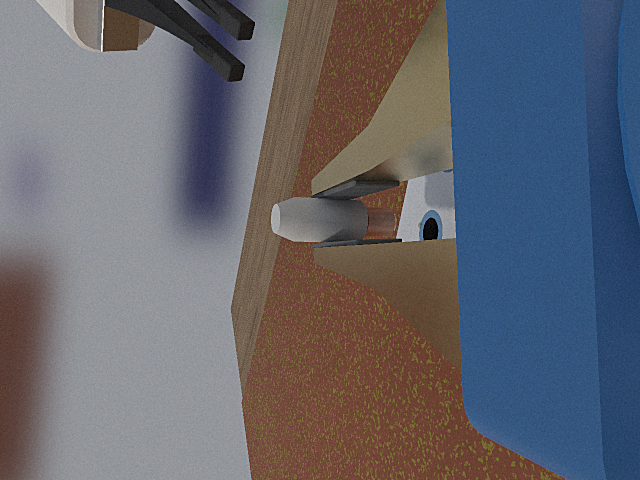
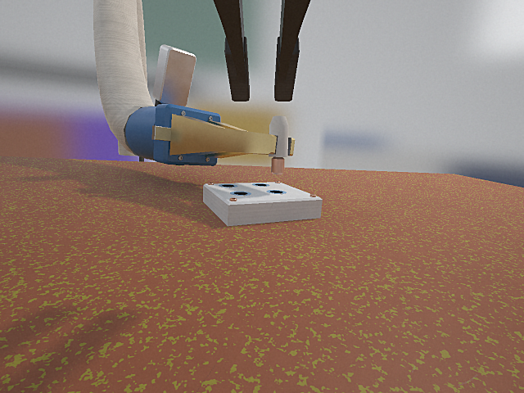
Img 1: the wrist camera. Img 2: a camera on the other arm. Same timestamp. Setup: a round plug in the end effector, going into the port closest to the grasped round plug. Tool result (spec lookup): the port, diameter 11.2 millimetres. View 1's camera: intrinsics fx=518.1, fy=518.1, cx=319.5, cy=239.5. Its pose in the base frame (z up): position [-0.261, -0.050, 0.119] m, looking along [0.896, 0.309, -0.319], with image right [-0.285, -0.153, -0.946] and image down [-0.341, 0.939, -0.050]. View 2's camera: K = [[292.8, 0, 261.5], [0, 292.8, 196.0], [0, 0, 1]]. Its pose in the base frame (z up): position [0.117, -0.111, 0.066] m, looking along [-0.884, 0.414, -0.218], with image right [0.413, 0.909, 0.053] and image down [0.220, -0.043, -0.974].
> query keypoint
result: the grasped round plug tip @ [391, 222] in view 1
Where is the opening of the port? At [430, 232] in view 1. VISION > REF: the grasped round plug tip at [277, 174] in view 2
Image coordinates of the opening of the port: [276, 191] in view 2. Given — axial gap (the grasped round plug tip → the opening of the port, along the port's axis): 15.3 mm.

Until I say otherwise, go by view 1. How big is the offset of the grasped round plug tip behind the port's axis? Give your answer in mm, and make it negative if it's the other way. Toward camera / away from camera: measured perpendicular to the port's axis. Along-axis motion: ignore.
+2.6

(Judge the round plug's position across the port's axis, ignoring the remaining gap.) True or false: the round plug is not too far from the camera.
False

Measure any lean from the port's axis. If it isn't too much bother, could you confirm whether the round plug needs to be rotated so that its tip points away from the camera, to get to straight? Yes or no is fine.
No

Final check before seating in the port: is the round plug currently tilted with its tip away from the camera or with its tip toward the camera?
It is tilted with its tip 4° away from the camera.

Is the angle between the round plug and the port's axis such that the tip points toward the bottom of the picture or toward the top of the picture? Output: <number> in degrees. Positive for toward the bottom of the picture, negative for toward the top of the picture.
-2

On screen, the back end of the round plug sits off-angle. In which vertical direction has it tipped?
Down

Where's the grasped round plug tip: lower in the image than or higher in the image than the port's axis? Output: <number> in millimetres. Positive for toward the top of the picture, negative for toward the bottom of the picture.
+2.7
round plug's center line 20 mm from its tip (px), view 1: [343, 220]
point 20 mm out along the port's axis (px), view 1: [382, 229]
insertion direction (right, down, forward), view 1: [0.95, 0.05, 0.32]
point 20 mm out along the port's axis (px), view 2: [278, 168]
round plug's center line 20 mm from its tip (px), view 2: [278, 149]
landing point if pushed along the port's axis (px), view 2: [276, 192]
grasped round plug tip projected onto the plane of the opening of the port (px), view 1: [427, 225]

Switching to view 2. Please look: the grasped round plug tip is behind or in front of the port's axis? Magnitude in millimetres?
3.7 mm in front
